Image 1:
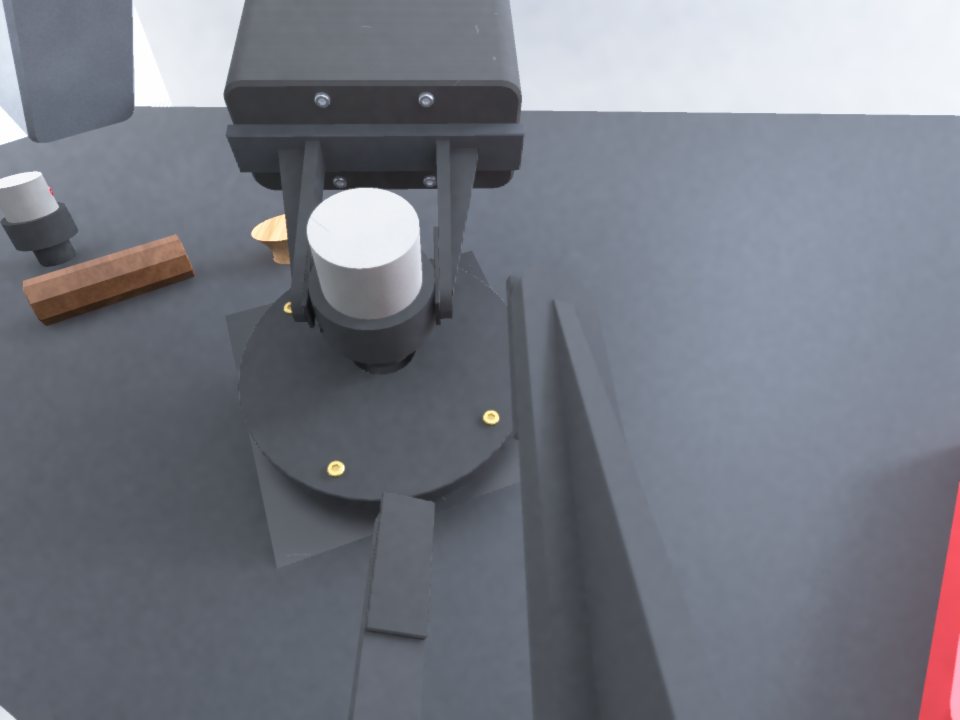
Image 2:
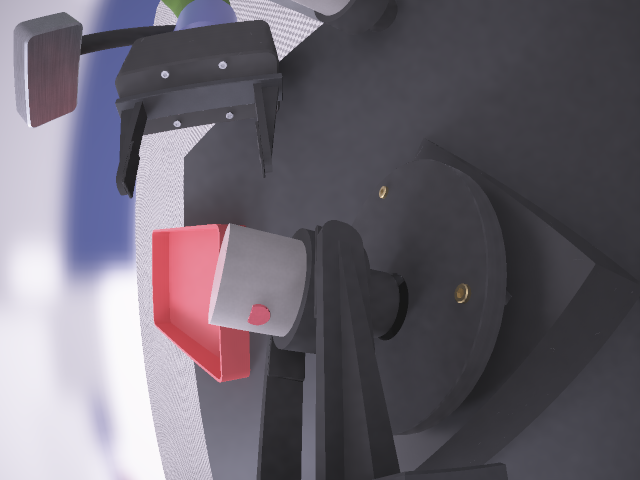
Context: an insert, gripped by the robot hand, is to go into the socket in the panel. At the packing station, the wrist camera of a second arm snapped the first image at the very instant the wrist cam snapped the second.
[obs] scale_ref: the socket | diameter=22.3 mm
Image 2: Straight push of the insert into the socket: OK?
Yes. It's lined up and straight, so guide it straight in.
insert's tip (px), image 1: [382, 341]
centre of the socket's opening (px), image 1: [383, 345]
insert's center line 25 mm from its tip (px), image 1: [374, 294]
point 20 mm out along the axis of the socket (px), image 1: [376, 310]
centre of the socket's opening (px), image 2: [388, 306]
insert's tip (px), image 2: [381, 305]
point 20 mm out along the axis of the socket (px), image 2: [334, 296]
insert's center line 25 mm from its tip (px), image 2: [311, 292]
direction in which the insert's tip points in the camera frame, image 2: [0.92, 0.22, 0.32]
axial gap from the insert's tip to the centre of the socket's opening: 0.27 cm
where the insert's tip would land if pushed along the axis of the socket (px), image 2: [388, 306]
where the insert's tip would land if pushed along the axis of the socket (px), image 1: [382, 345]
